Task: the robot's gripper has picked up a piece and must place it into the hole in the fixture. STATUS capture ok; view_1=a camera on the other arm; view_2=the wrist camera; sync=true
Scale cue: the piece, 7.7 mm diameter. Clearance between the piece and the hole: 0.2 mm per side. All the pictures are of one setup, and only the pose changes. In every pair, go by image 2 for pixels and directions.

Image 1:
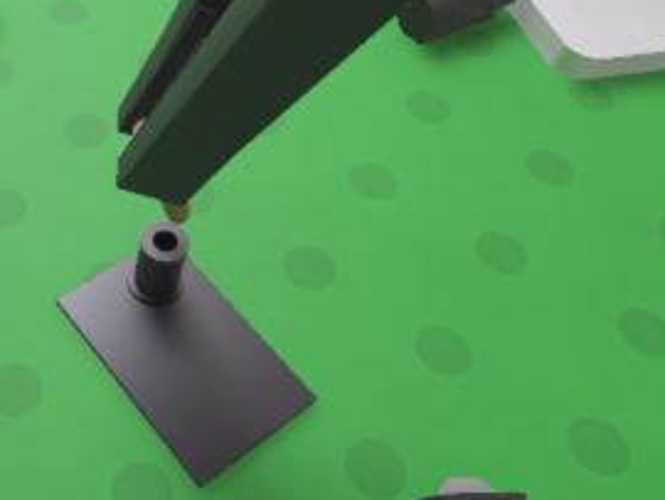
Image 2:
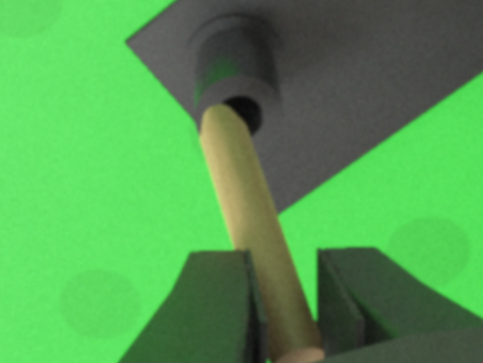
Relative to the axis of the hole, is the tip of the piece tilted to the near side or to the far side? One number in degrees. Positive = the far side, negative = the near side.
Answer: -18
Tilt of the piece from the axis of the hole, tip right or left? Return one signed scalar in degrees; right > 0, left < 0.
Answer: -10
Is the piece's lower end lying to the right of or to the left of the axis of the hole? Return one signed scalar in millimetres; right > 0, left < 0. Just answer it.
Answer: -3.6
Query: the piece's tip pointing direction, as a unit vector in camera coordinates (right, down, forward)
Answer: [-0.19, -0.73, 0.65]

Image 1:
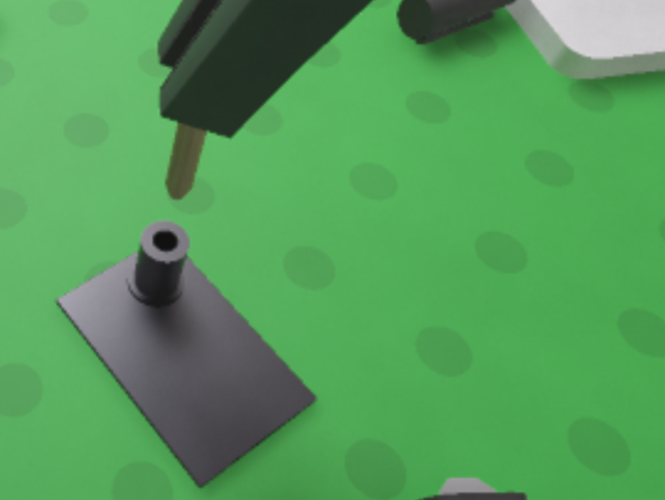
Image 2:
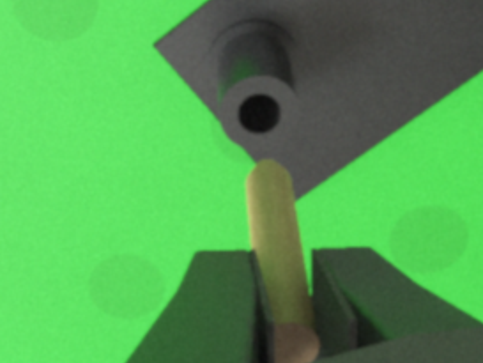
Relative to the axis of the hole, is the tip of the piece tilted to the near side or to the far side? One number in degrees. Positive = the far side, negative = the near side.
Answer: 0
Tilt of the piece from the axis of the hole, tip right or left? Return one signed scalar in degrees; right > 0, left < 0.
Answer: 0
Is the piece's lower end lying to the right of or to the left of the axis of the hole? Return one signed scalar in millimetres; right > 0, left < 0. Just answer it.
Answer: 0.0
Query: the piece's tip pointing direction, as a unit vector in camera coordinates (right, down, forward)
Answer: [0.01, -0.52, 0.85]

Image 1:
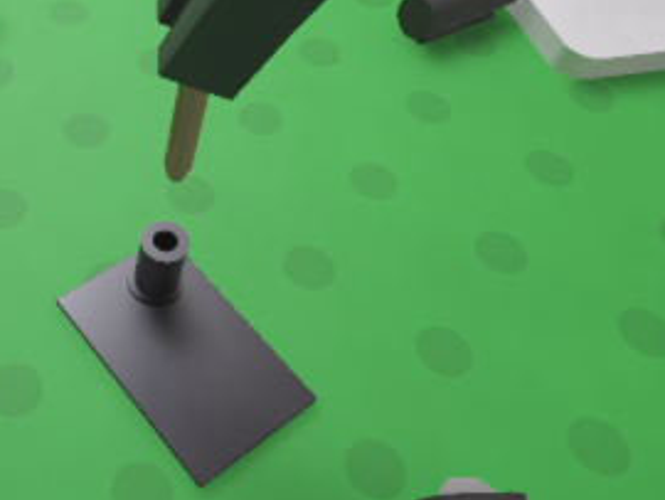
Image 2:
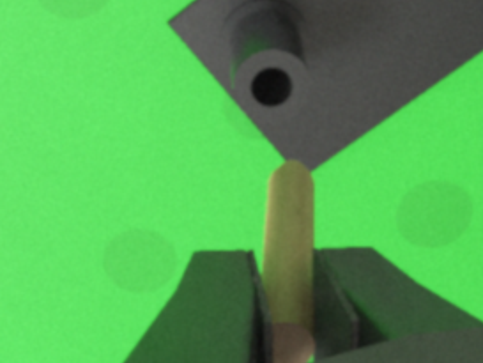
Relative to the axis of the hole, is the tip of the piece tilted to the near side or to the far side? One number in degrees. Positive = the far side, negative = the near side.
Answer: 1
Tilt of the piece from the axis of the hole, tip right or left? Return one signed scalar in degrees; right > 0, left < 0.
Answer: 5
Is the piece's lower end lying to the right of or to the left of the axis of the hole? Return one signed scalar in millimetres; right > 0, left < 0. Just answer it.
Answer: 1.1
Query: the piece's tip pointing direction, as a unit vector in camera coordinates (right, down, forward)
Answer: [0.10, -0.52, 0.85]

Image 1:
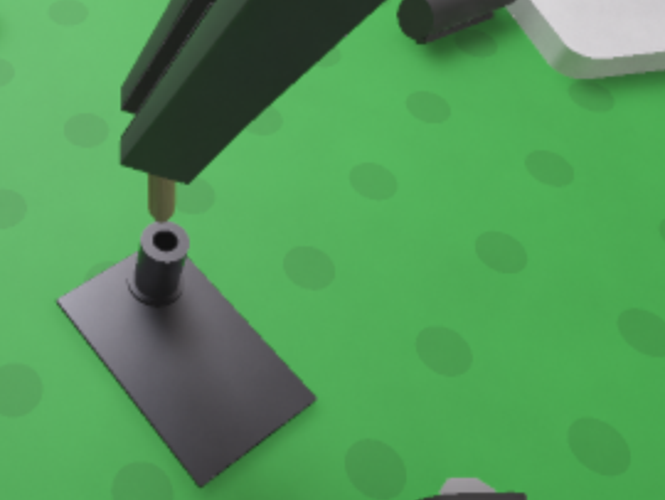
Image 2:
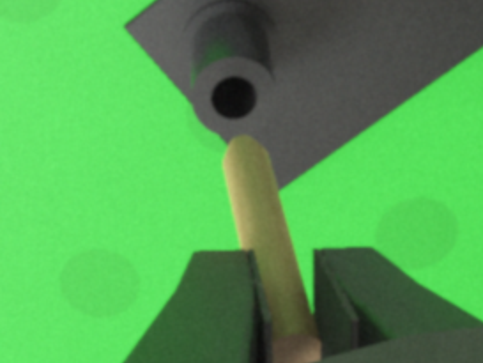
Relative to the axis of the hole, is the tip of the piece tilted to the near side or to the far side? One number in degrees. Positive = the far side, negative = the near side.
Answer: -8
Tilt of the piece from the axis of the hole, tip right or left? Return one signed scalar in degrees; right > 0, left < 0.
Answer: -5
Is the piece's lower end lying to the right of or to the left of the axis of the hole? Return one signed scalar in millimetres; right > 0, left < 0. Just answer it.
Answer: 0.7
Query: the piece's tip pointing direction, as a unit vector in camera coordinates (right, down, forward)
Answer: [-0.09, -0.62, 0.78]
